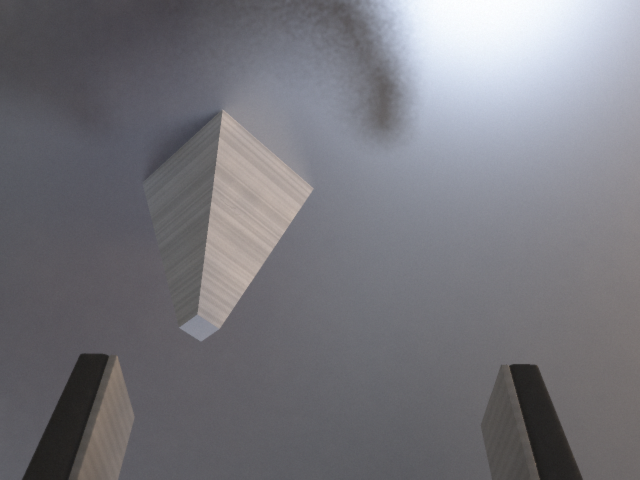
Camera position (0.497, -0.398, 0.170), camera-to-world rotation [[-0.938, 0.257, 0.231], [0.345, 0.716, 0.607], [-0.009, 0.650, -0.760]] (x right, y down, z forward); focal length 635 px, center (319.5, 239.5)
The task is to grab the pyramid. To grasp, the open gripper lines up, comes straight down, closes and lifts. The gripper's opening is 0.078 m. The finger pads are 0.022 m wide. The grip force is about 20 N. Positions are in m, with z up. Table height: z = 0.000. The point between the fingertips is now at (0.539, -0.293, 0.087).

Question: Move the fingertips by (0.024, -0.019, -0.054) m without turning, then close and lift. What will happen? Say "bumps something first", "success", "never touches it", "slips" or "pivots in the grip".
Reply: slips

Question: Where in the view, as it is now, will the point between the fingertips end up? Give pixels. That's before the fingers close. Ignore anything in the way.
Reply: (204, 204)
